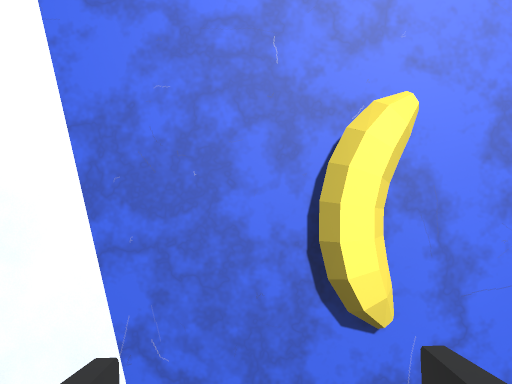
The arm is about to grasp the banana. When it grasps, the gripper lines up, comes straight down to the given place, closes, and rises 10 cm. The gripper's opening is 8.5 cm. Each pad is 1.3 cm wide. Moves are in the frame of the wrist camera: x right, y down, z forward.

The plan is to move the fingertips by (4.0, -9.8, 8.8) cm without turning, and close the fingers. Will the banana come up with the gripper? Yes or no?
No
